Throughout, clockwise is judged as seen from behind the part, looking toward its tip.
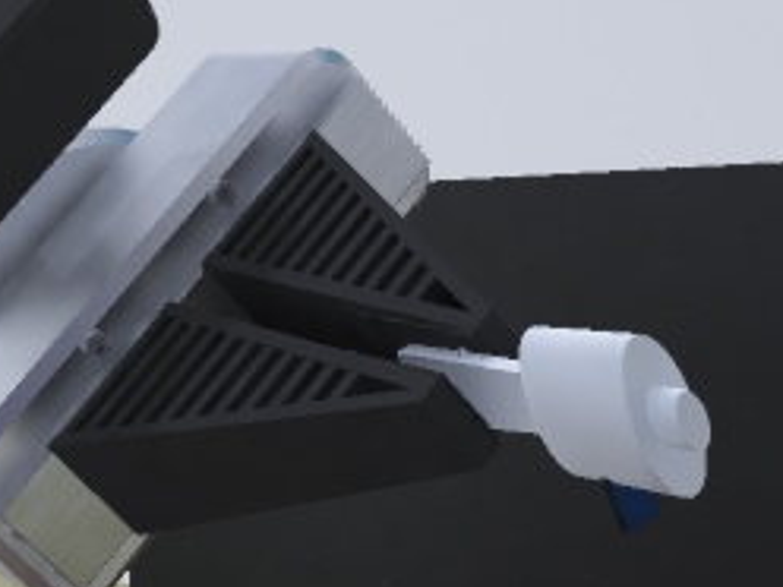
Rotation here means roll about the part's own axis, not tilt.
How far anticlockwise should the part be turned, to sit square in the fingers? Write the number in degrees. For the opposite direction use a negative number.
-23

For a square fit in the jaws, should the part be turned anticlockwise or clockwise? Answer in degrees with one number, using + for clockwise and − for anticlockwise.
+23
